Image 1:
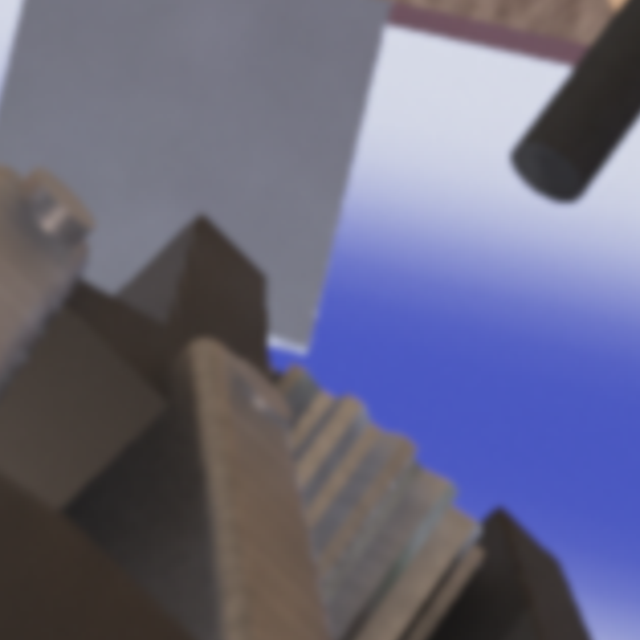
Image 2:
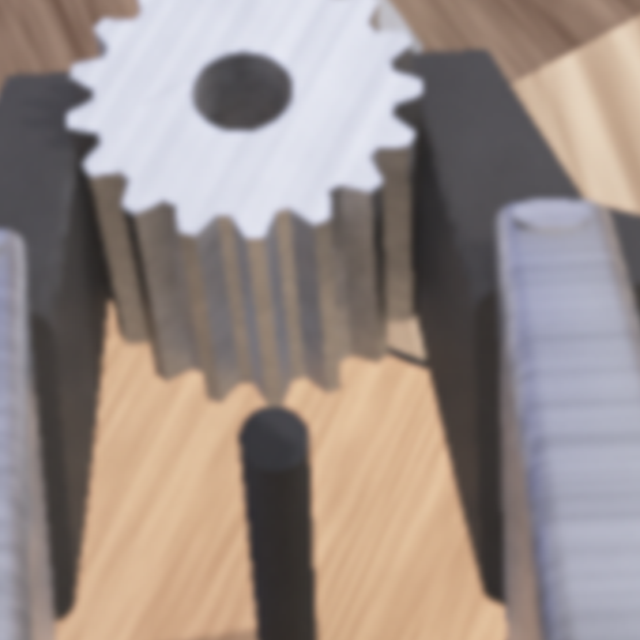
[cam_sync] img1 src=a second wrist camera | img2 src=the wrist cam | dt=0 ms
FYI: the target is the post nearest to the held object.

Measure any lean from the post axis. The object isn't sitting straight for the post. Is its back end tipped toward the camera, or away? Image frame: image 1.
Away
